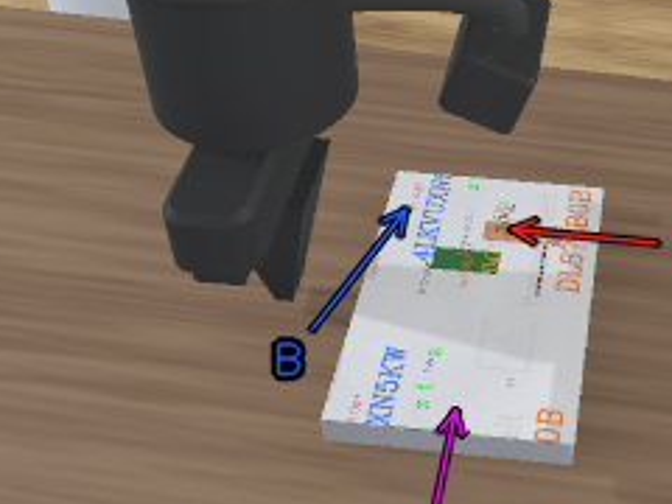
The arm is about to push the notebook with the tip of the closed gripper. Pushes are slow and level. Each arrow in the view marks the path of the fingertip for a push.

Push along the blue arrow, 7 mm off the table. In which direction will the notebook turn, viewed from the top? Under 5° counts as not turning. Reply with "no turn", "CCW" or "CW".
CW
